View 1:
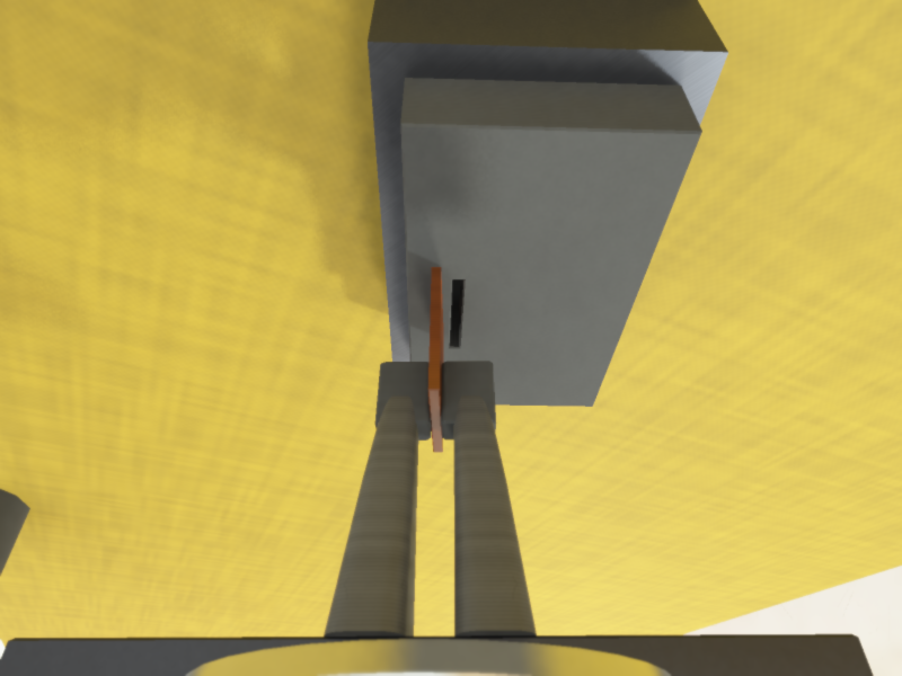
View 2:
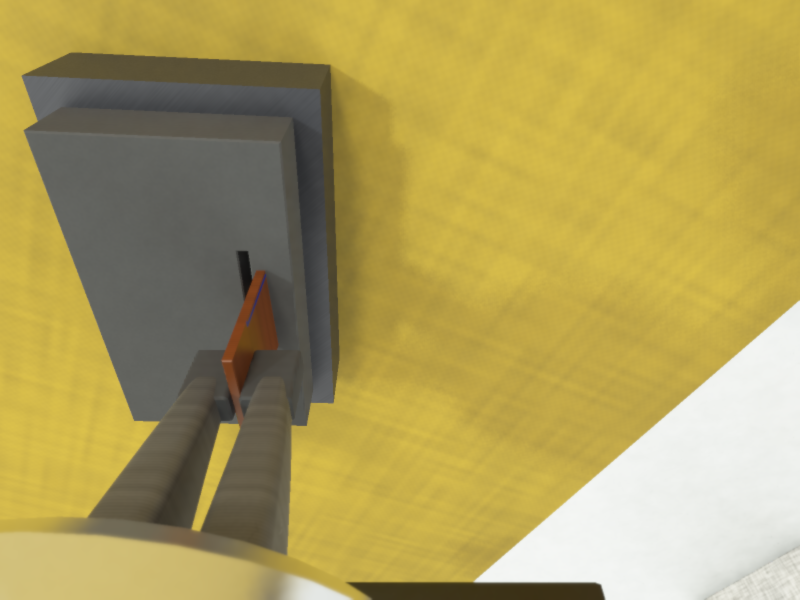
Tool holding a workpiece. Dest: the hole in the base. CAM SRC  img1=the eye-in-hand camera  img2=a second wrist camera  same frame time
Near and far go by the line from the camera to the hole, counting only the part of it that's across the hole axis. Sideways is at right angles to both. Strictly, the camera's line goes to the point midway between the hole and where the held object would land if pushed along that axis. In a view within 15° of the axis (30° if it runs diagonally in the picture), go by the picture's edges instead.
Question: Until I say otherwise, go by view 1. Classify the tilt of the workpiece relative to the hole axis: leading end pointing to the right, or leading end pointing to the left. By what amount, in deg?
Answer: 0°
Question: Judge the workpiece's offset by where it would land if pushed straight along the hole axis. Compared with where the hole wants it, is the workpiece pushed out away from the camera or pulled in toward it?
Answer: Pulled in
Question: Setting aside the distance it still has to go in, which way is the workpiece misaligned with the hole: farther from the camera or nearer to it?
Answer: Nearer
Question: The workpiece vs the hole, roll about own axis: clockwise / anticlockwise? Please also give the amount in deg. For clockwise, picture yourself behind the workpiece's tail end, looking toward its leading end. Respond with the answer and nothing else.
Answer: Anticlockwise, 3°
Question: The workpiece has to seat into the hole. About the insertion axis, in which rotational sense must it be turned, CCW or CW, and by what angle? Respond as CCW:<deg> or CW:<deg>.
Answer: CW:3
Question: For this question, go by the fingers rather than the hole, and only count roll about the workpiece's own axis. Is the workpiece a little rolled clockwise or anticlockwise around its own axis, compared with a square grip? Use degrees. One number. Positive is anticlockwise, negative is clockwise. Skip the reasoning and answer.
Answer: 0
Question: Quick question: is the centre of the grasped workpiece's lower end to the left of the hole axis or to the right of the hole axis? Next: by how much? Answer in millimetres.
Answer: Left, 4 mm
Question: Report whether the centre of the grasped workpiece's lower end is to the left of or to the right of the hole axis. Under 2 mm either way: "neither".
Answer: Left
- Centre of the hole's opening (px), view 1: (456, 316)
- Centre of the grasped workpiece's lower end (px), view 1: (438, 303)
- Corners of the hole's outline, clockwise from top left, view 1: (452, 280), (463, 280), (459, 347), (449, 347)
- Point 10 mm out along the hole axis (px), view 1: (456, 349)
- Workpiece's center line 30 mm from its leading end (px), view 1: (436, 415)
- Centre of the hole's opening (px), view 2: (249, 293)
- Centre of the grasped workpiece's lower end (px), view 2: (268, 309)
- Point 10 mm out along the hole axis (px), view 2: (239, 318)
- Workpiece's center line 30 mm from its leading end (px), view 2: (240, 396)
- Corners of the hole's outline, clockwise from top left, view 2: (237, 251), (247, 252), (259, 331), (249, 330)
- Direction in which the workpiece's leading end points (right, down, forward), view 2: [0.00, -0.60, 0.80]
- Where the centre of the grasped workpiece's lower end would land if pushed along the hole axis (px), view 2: (268, 308)
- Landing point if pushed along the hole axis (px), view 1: (438, 303)
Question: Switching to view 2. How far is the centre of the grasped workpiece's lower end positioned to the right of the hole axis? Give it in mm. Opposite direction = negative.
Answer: 6
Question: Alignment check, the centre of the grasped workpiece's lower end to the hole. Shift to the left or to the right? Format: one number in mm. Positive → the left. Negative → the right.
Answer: 6
